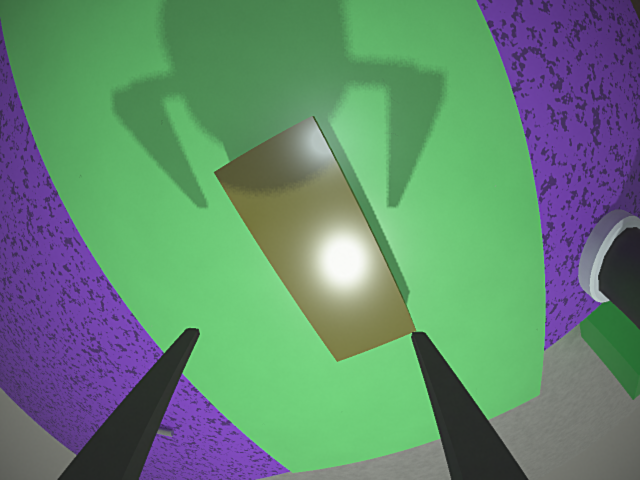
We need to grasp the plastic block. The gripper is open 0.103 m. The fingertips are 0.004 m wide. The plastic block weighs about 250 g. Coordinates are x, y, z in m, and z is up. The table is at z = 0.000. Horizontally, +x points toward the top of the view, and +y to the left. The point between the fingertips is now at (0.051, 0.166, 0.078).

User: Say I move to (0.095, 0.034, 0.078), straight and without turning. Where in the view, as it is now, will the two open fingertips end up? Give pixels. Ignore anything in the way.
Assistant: (487, 249) and (621, 247)

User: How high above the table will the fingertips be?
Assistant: 0.078 m

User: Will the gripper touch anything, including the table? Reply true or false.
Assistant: false

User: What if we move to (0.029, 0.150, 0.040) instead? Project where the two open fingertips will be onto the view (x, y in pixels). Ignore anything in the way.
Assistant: (250, 320) and (416, 320)

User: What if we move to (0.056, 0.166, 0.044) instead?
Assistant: (217, 285) and (398, 287)

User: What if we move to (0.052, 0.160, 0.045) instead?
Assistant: (227, 292) and (408, 293)

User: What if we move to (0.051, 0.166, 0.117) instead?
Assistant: (169, 388) and (433, 396)

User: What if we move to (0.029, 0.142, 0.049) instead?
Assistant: (260, 330) and (432, 329)

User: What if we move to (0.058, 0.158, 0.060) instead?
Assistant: (221, 300) and (420, 301)

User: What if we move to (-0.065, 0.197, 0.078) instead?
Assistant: (199, 441) and (337, 452)

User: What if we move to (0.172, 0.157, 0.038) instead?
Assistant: (217, 69) and (429, 69)
